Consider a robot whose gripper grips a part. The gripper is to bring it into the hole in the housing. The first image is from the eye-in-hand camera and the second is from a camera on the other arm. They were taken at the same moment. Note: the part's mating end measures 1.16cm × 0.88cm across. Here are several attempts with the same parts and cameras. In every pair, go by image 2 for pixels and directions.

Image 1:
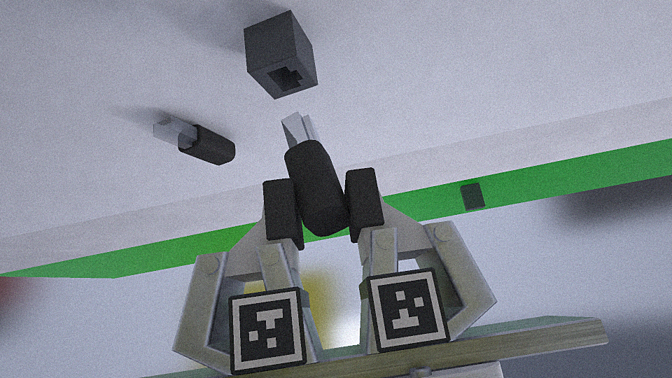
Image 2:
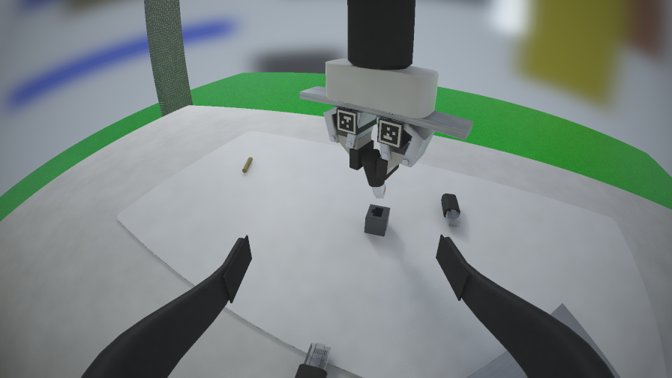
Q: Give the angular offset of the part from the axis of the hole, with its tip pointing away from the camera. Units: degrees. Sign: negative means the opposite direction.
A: 12.0
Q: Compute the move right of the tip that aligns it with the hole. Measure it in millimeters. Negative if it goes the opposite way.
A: -0.6
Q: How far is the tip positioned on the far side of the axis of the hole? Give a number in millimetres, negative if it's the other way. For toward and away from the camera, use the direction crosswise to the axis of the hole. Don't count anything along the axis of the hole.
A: 5.7
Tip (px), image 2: (381, 193)
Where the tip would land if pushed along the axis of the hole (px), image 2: (379, 207)

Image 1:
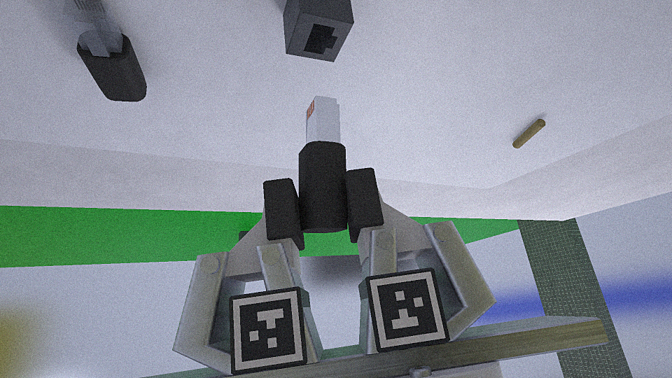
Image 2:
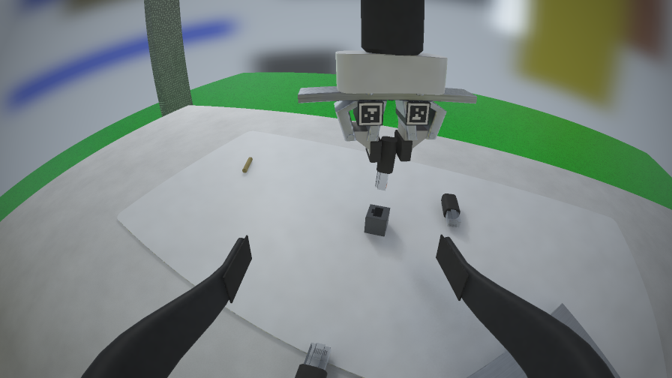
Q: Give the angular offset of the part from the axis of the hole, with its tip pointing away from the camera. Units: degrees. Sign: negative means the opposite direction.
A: -8.4
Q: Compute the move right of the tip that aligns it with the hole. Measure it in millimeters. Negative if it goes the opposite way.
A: -0.9
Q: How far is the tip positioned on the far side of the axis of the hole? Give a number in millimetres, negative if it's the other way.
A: 4.0
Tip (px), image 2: (382, 187)
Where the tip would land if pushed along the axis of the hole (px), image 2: (379, 209)
